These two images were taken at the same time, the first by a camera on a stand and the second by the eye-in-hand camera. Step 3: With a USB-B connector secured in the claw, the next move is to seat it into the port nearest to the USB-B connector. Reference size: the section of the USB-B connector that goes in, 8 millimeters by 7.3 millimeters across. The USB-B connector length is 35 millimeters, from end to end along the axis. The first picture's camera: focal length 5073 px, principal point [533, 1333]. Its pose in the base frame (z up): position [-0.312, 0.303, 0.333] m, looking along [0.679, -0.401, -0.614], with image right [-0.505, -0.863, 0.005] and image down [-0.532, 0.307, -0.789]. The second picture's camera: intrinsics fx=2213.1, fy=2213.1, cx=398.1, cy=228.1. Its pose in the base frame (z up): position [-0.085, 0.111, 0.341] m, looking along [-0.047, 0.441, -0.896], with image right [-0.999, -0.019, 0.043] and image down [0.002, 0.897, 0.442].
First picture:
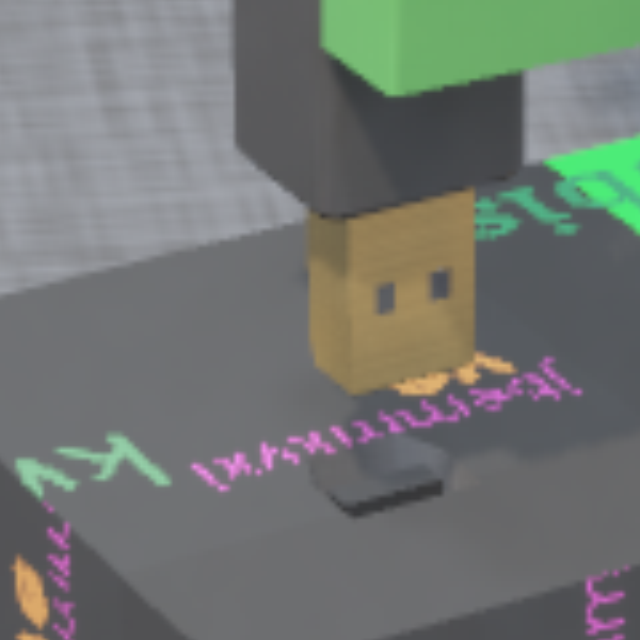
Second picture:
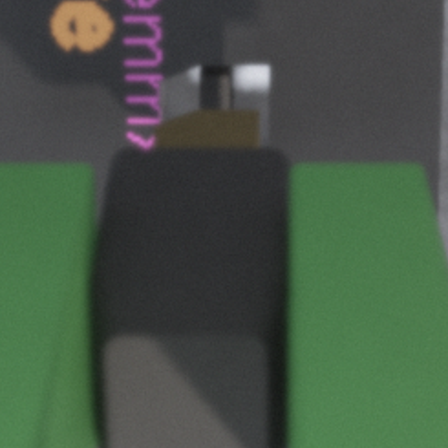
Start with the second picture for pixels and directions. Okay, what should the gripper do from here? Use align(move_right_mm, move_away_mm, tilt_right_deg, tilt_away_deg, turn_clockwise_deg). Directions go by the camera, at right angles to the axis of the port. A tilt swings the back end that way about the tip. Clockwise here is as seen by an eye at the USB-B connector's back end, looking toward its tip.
align(0.2, 0.1, 0, 0, 0)
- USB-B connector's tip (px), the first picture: [382, 357]
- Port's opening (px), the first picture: [384, 472]
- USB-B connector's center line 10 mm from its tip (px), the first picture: [380, 196]
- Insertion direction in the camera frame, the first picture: [-0.01, 0.79, 0.61]
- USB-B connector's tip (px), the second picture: [208, 160]
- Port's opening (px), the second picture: [214, 120]
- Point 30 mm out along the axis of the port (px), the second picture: [199, 314]
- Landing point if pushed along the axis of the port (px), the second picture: [211, 119]
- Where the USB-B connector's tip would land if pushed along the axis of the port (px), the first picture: [384, 470]
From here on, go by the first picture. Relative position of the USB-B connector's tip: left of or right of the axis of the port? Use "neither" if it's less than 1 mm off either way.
neither
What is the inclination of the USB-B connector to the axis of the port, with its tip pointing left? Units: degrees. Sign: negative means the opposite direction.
0
